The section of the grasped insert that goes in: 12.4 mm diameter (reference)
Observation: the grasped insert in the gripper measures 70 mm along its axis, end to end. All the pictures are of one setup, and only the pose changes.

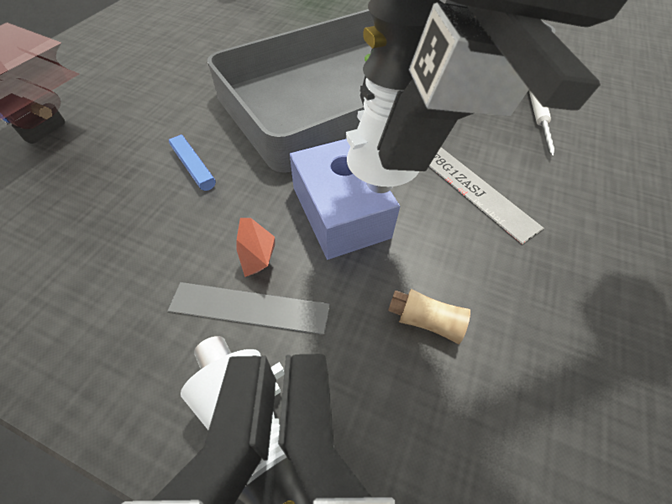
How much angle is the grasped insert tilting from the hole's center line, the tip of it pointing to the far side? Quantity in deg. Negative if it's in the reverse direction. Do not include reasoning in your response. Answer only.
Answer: -1
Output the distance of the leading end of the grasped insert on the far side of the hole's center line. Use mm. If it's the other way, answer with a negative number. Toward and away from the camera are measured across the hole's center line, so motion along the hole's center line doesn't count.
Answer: -23
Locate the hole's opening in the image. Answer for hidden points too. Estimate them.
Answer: (344, 165)

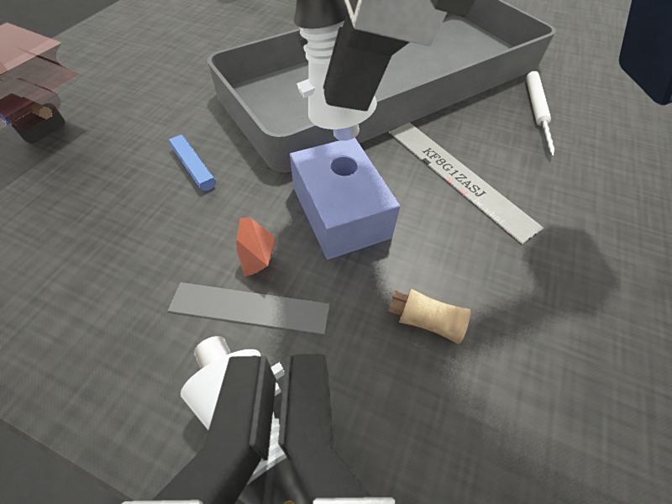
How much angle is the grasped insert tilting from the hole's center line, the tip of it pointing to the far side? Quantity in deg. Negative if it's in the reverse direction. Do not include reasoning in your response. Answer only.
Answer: -1
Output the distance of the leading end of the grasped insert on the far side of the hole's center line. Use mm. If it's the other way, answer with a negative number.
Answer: +3
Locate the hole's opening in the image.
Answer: (344, 165)
